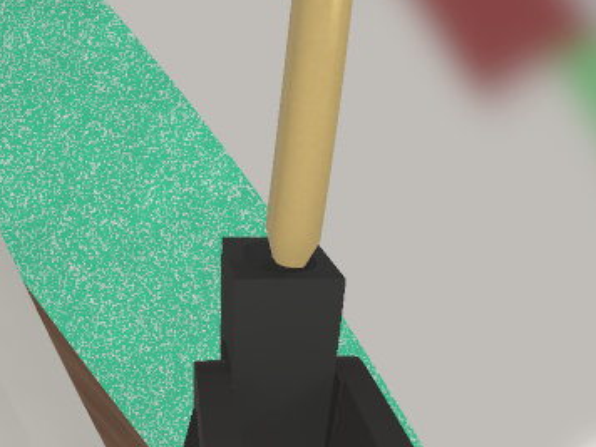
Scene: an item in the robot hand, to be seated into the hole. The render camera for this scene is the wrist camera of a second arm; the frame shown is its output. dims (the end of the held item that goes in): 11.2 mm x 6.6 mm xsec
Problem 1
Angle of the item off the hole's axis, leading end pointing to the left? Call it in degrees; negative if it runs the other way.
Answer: 4
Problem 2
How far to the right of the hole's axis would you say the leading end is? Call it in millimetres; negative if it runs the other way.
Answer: 1
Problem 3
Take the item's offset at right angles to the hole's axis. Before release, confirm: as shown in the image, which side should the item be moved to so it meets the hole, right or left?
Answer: Left
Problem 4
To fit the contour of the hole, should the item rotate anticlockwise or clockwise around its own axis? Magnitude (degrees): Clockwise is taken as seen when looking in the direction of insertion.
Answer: 0°
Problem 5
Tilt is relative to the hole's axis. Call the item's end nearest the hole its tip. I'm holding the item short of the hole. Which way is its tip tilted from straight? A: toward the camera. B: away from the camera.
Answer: A
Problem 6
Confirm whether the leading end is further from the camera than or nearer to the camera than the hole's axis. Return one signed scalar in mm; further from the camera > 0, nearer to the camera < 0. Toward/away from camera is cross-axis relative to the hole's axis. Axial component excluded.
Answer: -9
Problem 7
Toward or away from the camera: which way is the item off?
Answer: Toward the camera
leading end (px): (288,260)
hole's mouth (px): (278,255)
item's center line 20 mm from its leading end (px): (307,117)
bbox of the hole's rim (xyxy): [241, 241, 317, 272]
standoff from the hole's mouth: 2 mm
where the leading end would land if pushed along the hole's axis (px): (287,276)
